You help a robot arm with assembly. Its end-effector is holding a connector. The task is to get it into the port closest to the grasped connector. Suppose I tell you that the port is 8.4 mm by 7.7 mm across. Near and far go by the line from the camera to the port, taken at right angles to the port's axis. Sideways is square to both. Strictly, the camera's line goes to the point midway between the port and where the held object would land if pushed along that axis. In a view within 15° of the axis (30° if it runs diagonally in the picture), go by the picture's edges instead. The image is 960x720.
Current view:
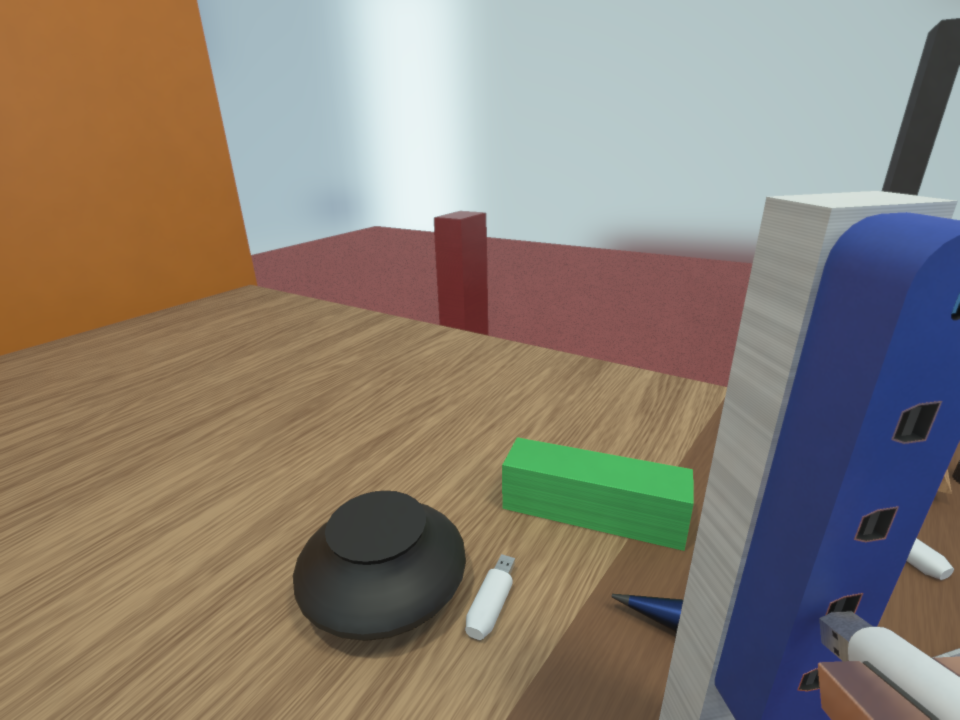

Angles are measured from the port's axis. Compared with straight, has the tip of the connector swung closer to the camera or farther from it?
farther

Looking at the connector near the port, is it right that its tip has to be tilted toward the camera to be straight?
Yes

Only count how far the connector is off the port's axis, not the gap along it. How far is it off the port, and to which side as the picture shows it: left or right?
4.1 mm to the left

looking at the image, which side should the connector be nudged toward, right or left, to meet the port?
right

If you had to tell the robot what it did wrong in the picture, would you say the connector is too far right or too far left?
I'd say it's too far left.
